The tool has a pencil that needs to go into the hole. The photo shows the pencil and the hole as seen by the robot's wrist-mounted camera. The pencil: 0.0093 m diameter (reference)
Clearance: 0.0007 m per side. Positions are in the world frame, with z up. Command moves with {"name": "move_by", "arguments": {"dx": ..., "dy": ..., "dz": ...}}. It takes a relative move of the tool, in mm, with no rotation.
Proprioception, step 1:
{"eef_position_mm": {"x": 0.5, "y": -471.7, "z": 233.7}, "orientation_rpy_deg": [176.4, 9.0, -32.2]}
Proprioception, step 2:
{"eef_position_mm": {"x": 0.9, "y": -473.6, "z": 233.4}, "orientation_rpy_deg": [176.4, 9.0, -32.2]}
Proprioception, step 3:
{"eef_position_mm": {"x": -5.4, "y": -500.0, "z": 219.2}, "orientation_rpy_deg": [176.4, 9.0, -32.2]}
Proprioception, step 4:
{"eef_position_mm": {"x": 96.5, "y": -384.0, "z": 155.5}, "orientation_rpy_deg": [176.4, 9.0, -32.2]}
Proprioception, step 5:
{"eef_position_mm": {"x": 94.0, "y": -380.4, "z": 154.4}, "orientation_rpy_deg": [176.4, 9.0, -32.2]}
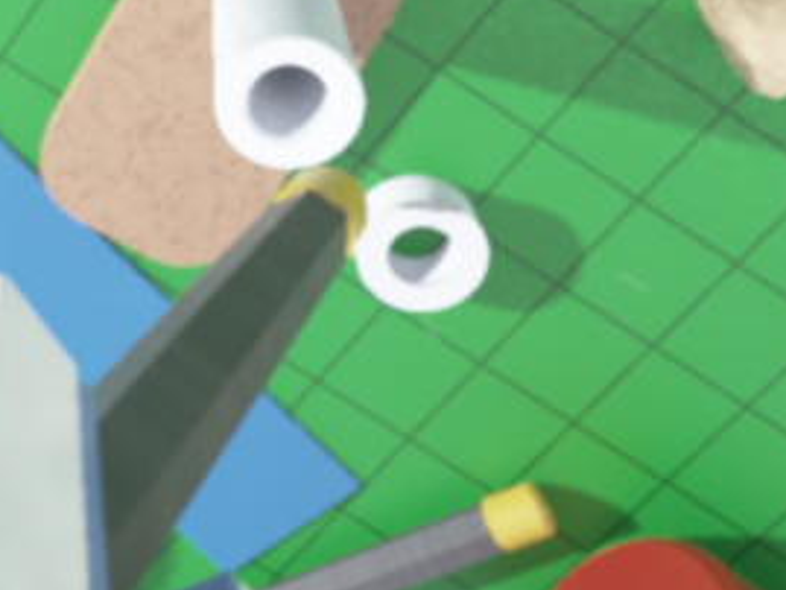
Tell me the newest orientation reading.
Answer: [176.4, 9.0, -32.2]
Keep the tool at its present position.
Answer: {"name": "move_by", "arguments": {"dx": 0.0, "dy": 0.0, "dz": 0.0}}
